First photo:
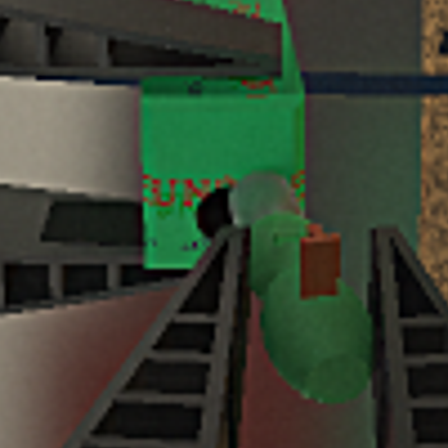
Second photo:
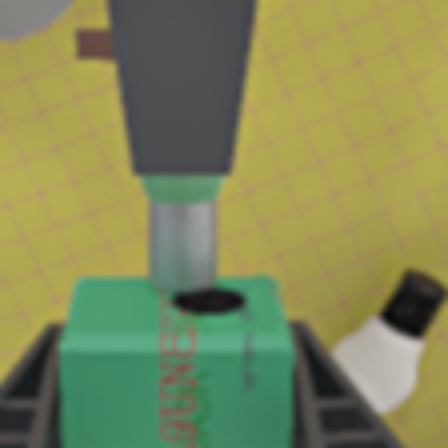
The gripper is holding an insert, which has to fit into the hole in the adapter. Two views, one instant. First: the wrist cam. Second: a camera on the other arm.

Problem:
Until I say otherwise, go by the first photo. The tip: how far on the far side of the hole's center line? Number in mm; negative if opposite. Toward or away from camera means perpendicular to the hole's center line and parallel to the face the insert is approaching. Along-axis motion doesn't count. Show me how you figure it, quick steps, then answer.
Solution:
The first photo: tip at (260, 198), hole at (231, 216)
The second photo: tip at (182, 282), hole at (209, 300)
Let g be the gap along the axis, d the offset away from the first photo's camera, and s the offset to the right in the first photo
s ≈ 4.1 mm
In the first photo it looks -2.1 mm out along the axis: 0.51 g + 0.86 d - 0.02 s = -2.1
In the second photo it looks 2.5 mm out along the axis: 0.91 g + 0.05 d + 0.41 s = 2.5
Solving: g = 1.1 mm, d = -3.0 mm
Answer: -3.0
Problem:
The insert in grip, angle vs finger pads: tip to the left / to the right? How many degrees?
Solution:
left, 14 degrees
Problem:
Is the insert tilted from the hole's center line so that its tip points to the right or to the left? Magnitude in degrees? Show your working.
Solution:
Tip at (260, 198)
30 mm back along its center line: (312, 320)
If it were straight, that would be at (280, 323)
The difference has a component of 32.0 px to the right
At about 8.89 px/mm, that's 32.0 / 8.89 = 3.6 mm
Its tail end leans asin(3.6 / 30) = 7° that way, so its tip points to the left
Answer: left, 7 degrees
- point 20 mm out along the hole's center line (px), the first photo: (241, 296)
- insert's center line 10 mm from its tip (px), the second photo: (182, 209)
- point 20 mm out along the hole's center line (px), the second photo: (209, 155)
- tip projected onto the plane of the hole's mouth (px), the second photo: (182, 289)
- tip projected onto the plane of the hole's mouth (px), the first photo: (259, 194)
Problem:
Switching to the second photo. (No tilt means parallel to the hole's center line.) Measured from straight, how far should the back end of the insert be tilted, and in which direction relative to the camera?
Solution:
7°, toward the camera
